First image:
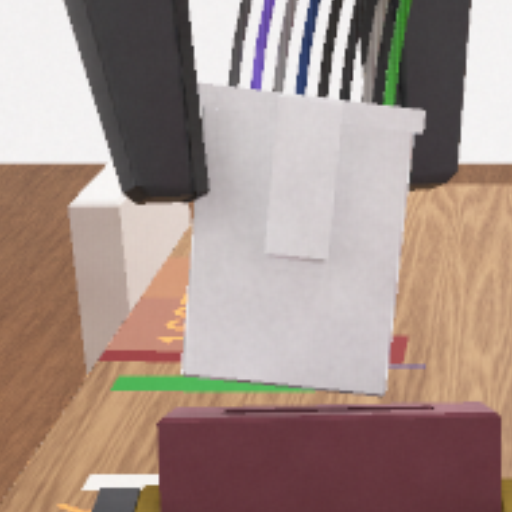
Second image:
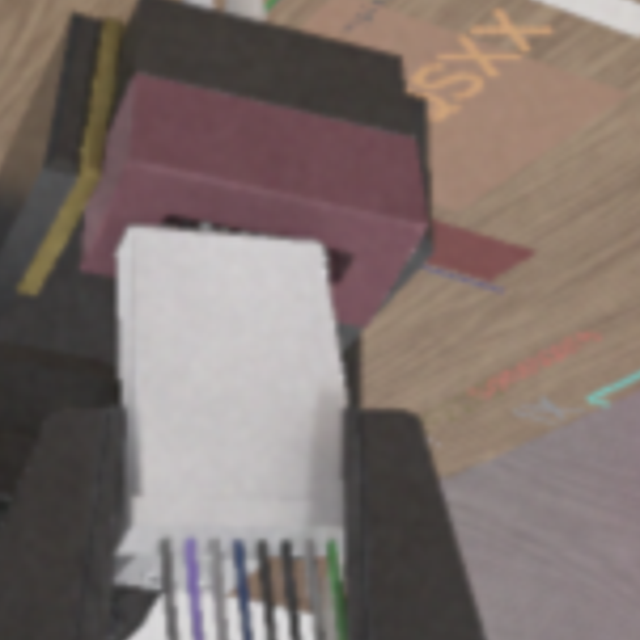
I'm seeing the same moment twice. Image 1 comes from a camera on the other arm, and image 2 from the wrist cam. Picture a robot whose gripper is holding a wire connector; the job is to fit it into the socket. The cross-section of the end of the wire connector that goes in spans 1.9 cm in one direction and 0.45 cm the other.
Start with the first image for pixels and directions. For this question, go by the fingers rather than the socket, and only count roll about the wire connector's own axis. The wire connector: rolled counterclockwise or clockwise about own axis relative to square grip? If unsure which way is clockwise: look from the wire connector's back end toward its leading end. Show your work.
Across its leading end, its midline runs from (181, 373) to (384, 394)
Square in the fingers, that would run from (186, 378) to (376, 388)
So it's rolled about 20° clockwise
Answer: Clockwise

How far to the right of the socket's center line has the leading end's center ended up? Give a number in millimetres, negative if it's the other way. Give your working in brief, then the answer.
Leading end at (283, 383), socket at (329, 409)
Gap along the axis ≈ 2.3 mm
Pushed straight in, it lands at (284, 408)
Its miss has a component of 45.0 px left
Scale that way ≈ 10.73 px/mm
Offset = 45.0 / 10.73 = 4.2 mm
Answer: -4.2

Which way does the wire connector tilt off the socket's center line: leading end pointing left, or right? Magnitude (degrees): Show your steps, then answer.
Leading end at (283, 383)
20 mm back along its center line: (304, 165)
If it were straight, that would be at (277, 164)
The difference has a component of 27.1 px right
At about 10.98 px/mm, that's 27.1 / 10.98 = 2.5 mm
Its back end leans asin(2.5 / 20) = 7° that way, so its leading end points left
Answer: Left, 7°

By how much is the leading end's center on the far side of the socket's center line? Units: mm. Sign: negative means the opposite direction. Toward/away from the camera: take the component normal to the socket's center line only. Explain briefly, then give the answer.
The first image: leading end at (283, 383), socket at (329, 409)
The second image: leading end at (220, 246), socket at (254, 250)
Let g be the gap along the axis, d the offset away from the first image's camera, and s the offset to the right in the first image
s ≈ -4.2 mm
In the first image it looks 2.5 mm out along the axis: 1.0 g + 0.06 d = 2.5
In the second image it looks -0.5 mm out along the axis: 0.77 g - 0.6 d + 0.22 s = -0.5
Solving: g = 2.4 mm, d = 2.3 mm
Answer: 2.3

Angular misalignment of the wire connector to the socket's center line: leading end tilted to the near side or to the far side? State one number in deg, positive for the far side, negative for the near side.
5

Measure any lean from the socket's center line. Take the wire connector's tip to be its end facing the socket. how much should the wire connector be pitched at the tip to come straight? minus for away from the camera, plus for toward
+5°
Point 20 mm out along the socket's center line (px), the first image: (324, 188)
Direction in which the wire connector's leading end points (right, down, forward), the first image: [-0.12, 0.96, 0.25]
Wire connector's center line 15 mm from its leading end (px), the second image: (236, 403)
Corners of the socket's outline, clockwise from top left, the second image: (166, 212), (356, 253), (338, 286), (150, 247)
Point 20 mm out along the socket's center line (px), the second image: (259, 445)
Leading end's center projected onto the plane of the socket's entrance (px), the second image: (220, 226)

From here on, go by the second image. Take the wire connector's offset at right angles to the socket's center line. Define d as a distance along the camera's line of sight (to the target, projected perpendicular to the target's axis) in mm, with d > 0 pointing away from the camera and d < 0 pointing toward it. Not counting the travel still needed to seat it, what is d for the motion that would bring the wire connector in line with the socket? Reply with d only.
3.5

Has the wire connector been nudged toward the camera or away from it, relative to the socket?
Toward it
